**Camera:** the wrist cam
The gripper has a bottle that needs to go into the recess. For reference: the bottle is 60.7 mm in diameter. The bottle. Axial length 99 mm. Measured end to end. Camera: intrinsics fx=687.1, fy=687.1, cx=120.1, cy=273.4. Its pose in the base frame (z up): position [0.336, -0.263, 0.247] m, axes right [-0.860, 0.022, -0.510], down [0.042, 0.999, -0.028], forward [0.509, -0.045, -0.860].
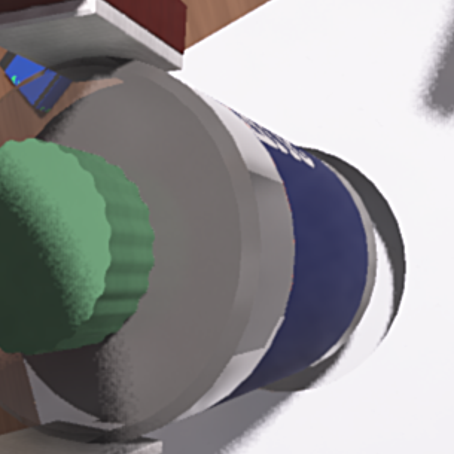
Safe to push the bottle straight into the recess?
Yes. It's lined up and straight, so guide it straight in.
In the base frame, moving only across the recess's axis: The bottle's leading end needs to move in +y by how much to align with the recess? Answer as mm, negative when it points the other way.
1
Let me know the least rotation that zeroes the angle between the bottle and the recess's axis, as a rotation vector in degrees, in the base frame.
[1, 0, 0]
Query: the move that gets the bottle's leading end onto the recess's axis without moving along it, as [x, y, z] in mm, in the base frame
[-0.2, 1.4, 0.0]
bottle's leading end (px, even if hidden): [258, 261]
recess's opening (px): [274, 268]
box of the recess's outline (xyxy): [164, 145, 406, 391]
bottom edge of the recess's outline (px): [258, 389]
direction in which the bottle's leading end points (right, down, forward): [0.51, 0.01, 0.86]
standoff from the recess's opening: 12 mm
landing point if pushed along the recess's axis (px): [273, 263]
